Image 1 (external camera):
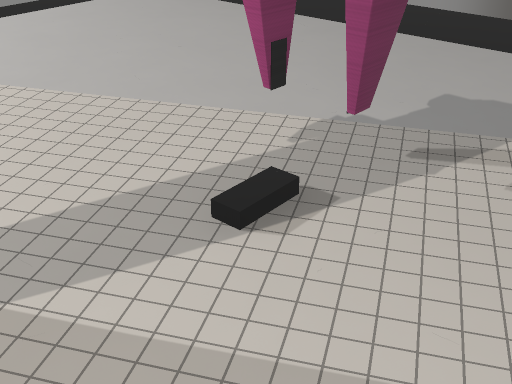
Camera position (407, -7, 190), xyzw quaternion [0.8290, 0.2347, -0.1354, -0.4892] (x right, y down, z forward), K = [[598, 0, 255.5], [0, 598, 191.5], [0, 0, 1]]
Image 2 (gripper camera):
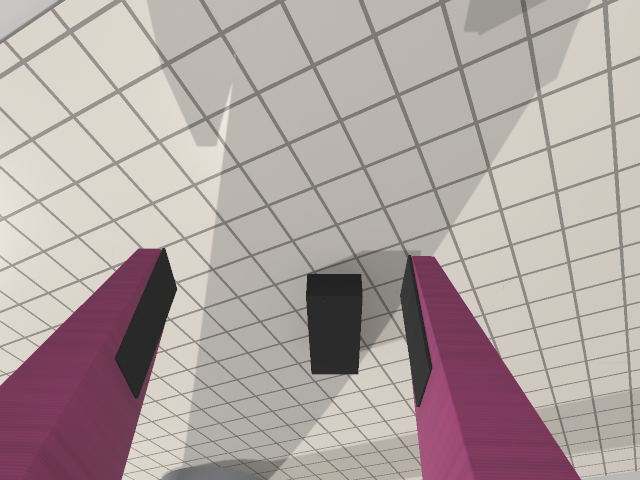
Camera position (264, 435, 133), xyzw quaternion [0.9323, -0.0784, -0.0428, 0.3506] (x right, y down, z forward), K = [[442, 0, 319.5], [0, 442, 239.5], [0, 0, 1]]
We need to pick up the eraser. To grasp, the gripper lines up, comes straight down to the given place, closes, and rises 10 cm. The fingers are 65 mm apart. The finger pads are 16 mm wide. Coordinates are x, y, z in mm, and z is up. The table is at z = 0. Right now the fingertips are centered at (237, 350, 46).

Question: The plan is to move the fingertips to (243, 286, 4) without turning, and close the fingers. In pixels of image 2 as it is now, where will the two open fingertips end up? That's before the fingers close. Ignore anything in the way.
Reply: (267, 300) and (414, 304)

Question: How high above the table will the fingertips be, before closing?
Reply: 4 mm

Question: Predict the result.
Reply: It's held firmly, and lifts cleanly.
